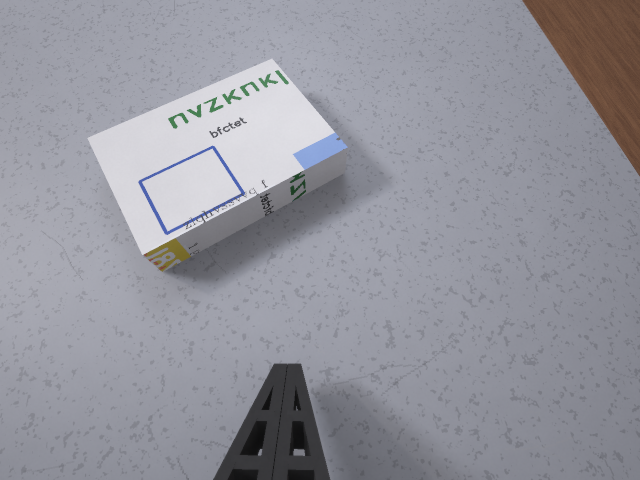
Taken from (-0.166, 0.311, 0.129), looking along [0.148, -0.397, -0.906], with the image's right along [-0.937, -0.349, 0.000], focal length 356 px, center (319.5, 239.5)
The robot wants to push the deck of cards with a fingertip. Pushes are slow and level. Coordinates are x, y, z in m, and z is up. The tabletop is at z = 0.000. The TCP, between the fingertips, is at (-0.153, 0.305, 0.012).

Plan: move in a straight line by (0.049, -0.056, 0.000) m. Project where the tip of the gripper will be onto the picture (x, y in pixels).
(227, 183)

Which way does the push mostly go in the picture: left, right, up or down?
up

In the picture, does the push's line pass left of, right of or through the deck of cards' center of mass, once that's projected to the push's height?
Through it

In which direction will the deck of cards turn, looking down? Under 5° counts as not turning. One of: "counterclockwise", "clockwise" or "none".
none
